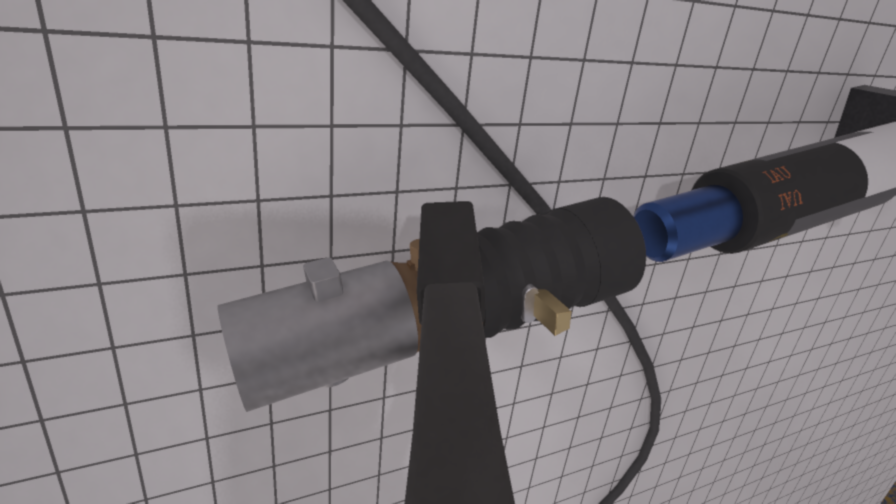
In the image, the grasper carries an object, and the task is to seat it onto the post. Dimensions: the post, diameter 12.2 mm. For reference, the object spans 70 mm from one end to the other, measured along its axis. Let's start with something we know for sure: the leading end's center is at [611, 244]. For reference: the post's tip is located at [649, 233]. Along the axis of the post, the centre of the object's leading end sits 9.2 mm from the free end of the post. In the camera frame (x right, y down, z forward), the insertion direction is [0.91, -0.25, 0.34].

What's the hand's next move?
It's lined up and straight, so push it straight on.
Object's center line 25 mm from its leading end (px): [497, 278]
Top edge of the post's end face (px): [641, 210]
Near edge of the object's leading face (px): [643, 235]
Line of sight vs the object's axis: 53°
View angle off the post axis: 49°
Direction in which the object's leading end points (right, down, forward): [0.91, -0.25, 0.34]
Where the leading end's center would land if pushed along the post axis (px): [648, 233]
